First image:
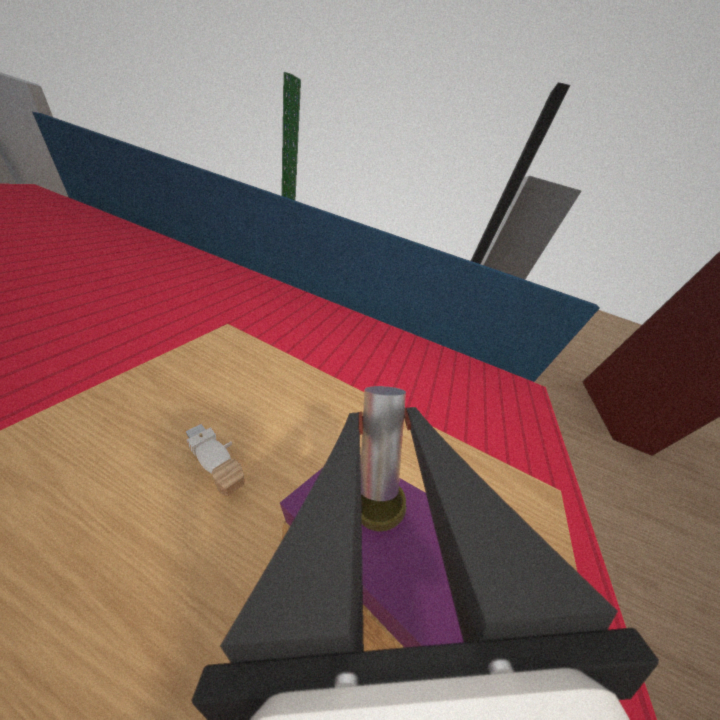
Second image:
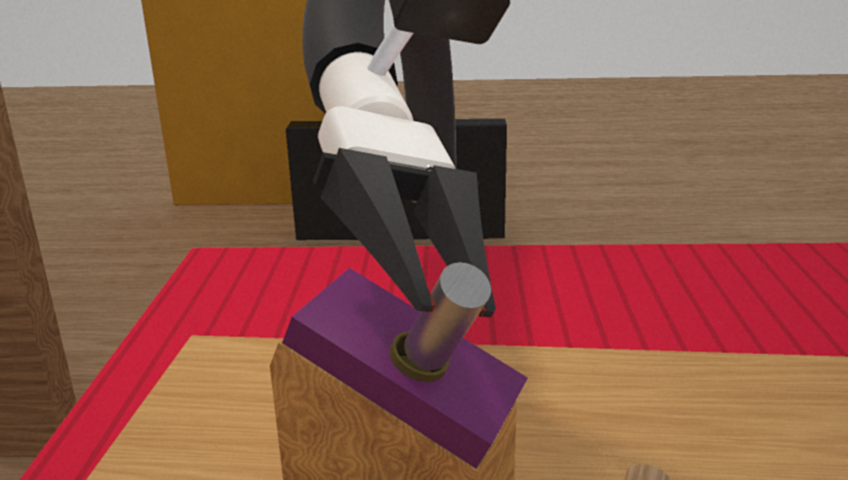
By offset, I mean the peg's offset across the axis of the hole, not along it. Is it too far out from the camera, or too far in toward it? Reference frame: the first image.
Too far out from the camera, 3.5 mm.
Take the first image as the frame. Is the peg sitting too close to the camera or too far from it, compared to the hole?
Too far
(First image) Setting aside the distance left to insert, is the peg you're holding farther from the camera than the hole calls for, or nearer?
Farther
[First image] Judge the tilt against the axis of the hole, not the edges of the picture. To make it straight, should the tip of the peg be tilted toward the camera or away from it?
The tip should be tilted 16° away from the camera.
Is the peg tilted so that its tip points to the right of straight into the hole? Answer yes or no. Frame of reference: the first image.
no
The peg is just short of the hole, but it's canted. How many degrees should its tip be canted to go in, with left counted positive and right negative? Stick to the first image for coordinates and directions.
-9°
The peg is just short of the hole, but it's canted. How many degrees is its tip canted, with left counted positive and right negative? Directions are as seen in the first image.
+9°
